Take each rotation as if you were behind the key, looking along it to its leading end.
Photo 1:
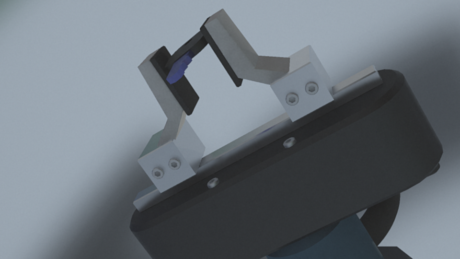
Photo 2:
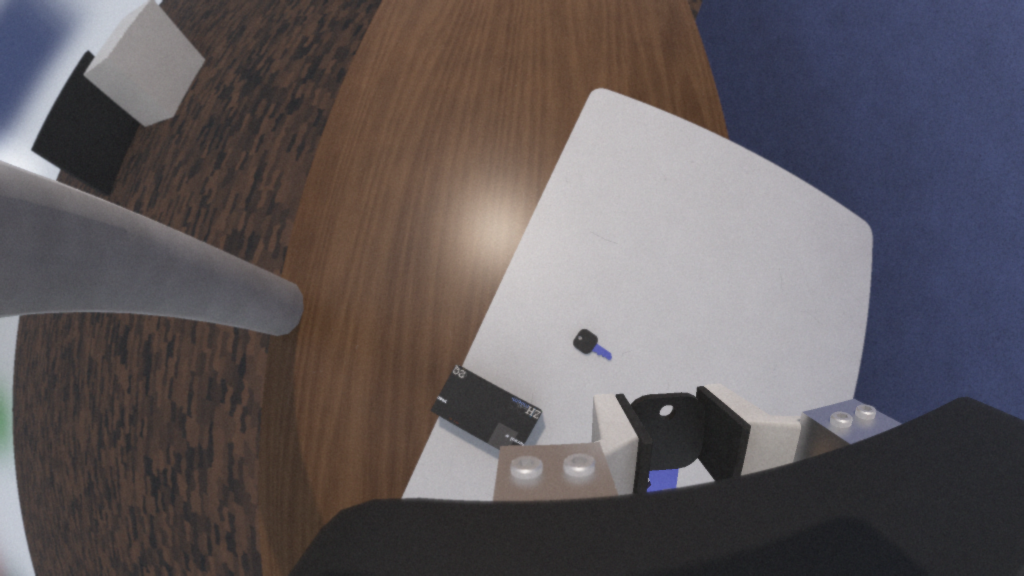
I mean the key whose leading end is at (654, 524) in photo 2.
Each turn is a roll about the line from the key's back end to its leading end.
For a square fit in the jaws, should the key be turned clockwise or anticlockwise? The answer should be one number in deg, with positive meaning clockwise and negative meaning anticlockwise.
-8
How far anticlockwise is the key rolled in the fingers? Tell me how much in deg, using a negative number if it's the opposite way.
-8
